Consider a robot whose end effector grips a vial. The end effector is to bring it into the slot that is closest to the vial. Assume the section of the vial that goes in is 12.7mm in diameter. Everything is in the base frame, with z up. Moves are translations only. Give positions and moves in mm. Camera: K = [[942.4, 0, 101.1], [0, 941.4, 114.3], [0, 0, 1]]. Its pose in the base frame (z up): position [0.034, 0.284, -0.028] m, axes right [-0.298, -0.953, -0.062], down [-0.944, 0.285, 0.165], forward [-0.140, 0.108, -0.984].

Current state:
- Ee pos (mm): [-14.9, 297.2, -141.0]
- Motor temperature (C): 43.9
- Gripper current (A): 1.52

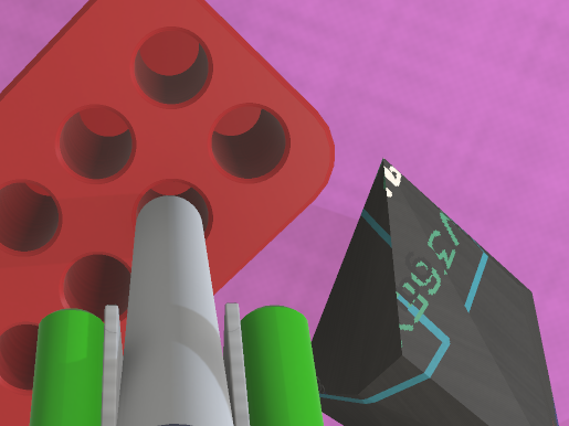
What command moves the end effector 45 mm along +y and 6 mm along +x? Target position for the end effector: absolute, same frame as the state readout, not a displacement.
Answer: [-8.9, 342.2, -141.0]
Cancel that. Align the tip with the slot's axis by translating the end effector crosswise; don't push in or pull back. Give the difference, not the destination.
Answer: [0.8, -0.9, 0.0]
